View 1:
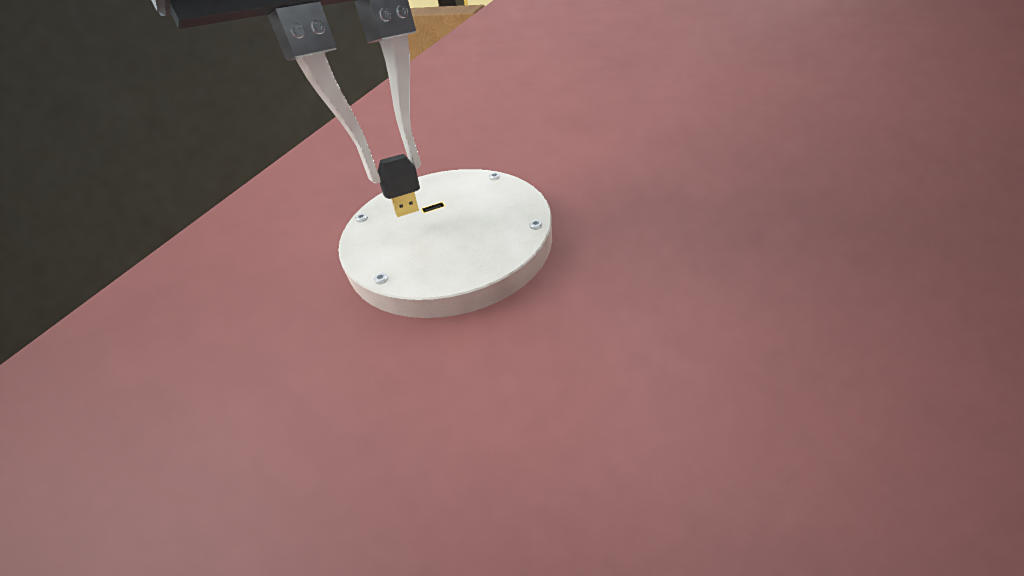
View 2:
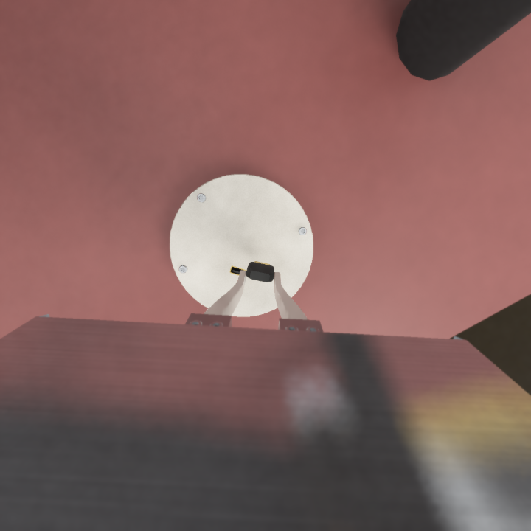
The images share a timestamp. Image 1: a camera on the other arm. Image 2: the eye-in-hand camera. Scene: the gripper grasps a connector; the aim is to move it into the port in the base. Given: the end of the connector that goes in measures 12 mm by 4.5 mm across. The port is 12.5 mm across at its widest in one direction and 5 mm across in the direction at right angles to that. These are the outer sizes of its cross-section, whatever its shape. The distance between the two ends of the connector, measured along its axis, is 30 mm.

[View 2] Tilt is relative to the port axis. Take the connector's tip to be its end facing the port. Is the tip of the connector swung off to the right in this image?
Yes.
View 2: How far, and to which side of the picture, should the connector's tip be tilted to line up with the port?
5° to the left
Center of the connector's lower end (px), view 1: [407, 212]
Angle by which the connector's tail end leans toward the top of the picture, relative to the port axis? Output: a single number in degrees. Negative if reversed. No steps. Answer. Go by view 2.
-3
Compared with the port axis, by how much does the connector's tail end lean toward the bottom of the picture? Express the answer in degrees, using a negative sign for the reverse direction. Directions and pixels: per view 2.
3
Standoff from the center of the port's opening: 10 mm
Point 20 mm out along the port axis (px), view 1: [424, 176]
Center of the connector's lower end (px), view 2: [261, 265]
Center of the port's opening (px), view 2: [238, 271]
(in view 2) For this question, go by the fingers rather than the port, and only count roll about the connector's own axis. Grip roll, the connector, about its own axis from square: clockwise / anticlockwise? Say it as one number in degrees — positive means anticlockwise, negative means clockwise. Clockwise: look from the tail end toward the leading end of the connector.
-9
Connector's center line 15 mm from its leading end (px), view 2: [260, 270]
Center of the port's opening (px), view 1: [433, 207]
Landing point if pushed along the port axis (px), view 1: [411, 227]
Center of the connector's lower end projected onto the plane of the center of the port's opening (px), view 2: [261, 262]
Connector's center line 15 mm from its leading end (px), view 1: [400, 186]
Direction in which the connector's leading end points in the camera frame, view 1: [0.08, 0.78, 0.63]
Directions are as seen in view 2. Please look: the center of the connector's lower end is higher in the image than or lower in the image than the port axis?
Higher
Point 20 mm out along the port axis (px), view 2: [236, 277]
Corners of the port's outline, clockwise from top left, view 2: [231, 266], [246, 270], [244, 276], [230, 272]
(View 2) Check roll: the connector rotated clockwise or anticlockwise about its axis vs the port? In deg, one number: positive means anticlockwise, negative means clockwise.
6
